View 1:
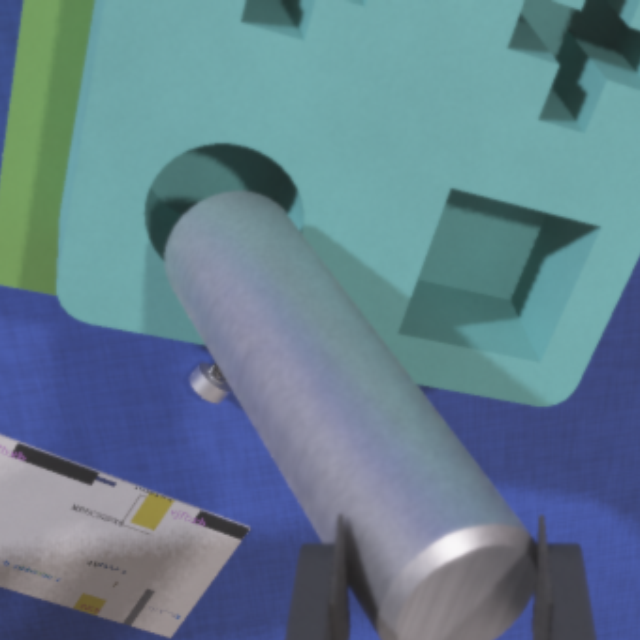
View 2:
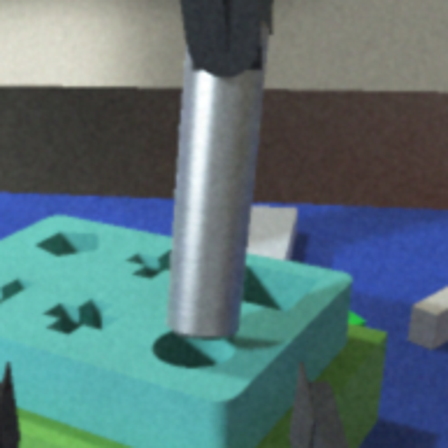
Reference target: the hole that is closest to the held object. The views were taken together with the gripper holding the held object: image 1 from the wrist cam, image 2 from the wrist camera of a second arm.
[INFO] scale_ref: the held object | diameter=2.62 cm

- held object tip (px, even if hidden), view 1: (228, 249)
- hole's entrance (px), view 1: (225, 218)
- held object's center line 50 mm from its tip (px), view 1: (327, 396)
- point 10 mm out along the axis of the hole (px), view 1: (229, 243)
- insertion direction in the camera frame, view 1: [-0.24, -0.66, 0.72]
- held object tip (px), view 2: (202, 332)
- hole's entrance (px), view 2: (194, 346)
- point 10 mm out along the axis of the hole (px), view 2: (193, 322)
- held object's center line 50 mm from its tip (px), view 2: (214, 188)
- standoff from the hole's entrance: 6.4 mm
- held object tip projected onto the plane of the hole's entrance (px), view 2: (202, 348)
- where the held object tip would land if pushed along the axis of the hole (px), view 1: (226, 233)

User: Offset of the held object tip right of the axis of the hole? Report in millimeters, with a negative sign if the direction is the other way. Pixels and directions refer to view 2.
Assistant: +3.1

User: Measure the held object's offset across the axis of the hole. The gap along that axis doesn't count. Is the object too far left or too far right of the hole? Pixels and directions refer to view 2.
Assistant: right

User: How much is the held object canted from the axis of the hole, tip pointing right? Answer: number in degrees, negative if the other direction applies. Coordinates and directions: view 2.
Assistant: -6

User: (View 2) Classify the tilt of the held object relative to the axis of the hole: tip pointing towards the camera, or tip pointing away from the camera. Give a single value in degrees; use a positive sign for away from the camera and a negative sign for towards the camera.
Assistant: -13

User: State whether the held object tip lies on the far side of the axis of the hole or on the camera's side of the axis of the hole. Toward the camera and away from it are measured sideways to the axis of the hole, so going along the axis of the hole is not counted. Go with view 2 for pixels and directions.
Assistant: camera's side

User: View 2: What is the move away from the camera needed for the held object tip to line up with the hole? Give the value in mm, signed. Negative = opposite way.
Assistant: +0.9
